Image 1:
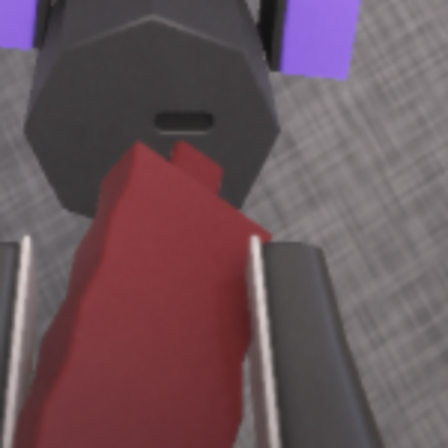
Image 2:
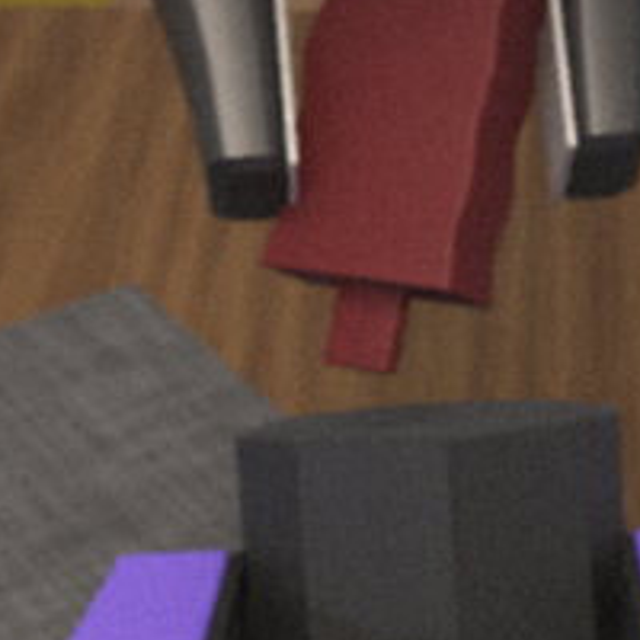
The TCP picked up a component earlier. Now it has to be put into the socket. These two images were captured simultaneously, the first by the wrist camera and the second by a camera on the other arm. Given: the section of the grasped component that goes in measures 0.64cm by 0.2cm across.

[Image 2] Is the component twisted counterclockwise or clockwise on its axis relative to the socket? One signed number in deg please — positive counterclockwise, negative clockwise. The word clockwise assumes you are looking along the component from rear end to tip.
-32

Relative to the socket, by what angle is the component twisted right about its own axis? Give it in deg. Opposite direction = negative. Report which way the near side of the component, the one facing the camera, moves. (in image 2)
-32

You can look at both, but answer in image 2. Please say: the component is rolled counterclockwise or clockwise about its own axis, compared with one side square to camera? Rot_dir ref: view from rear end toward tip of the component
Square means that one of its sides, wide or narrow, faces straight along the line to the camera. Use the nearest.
clockwise

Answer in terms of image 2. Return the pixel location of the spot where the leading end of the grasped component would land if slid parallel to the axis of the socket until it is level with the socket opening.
[362, 423]

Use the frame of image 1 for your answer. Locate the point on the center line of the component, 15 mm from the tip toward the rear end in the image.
[165, 282]

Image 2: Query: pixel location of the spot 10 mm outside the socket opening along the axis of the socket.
[373, 295]

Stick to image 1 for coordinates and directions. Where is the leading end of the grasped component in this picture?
[198, 158]

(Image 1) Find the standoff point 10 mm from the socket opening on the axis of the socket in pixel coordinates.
[188, 186]

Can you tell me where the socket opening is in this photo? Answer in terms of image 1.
[183, 122]

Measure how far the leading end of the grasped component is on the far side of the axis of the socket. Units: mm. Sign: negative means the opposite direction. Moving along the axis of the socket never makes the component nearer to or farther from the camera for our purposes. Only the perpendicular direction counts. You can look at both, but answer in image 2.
1.2

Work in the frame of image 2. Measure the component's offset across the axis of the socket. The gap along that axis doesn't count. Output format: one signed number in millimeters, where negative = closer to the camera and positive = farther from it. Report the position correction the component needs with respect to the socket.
-1.2

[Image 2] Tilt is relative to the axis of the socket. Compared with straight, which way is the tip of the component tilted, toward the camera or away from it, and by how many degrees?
Toward the camera, 9°

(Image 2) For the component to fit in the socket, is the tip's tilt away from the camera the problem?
No

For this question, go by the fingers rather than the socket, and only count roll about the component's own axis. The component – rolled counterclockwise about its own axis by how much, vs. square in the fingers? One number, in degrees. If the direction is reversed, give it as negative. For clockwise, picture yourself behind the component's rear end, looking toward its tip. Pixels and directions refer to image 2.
-31

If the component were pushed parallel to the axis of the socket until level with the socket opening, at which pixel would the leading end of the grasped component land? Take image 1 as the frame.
[195, 132]

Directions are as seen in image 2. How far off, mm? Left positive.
1.5 mm

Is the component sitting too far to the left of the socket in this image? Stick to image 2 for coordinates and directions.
Yes

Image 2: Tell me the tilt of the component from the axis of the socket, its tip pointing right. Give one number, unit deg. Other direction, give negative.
-15

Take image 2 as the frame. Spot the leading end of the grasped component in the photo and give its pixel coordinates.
[358, 368]

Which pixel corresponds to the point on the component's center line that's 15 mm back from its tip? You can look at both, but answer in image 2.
[397, 182]

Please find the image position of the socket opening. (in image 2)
[381, 423]
